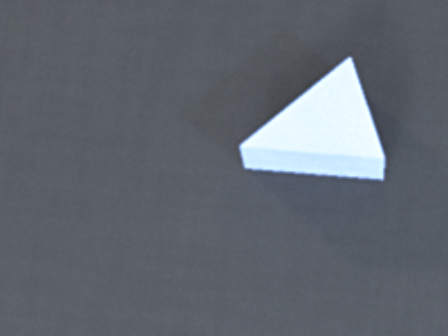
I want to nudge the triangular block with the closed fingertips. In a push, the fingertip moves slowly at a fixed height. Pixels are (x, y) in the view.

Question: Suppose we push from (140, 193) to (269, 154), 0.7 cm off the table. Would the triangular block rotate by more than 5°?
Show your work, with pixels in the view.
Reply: In the view, it goes mostly right.
The center of mass is at (325, 131). Projected to the push's height, it's at (326, 137).
The push's line passes through the center of mass.
Pushing right, through the center of mass, slides it with almost no turn.
Answer: No
